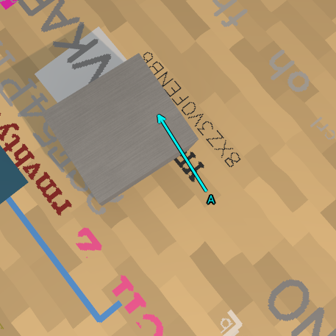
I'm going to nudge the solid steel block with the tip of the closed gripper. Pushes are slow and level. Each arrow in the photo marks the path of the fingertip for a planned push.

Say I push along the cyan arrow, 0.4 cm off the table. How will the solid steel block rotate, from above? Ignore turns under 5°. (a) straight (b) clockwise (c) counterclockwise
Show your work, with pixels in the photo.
The push goes from (205, 190) to (158, 115).
In the photo, it goes mostly up.
The center of mass is at (119, 132).
The push's line passes right of the center of mass.
Pushing up, right of the center of mass, turns it counterclockwise.
Answer: c
